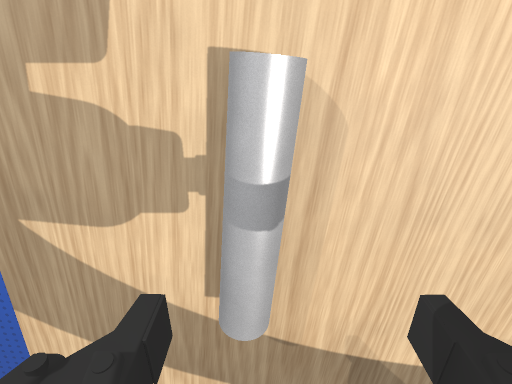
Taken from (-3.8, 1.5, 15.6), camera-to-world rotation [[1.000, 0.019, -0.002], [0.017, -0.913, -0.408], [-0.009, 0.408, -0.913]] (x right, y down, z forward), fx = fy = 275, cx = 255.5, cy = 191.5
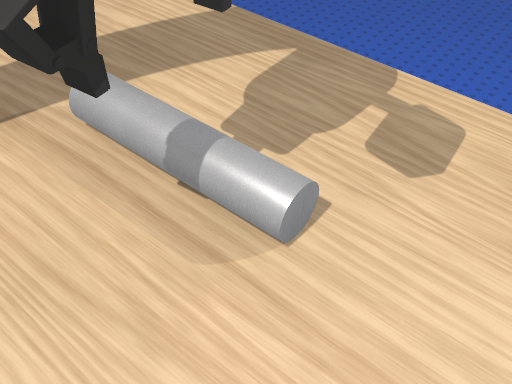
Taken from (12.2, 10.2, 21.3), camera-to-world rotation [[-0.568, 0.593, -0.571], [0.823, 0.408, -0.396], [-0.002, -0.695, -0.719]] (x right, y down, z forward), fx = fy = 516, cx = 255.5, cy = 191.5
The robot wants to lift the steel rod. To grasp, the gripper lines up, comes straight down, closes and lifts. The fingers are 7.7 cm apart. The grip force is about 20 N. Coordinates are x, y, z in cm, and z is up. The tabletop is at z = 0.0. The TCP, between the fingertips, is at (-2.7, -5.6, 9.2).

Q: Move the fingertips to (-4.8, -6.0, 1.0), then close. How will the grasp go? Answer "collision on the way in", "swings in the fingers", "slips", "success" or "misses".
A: success

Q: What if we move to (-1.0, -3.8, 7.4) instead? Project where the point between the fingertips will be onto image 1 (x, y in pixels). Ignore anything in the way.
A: (337, 236)

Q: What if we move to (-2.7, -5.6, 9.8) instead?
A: (292, 331)
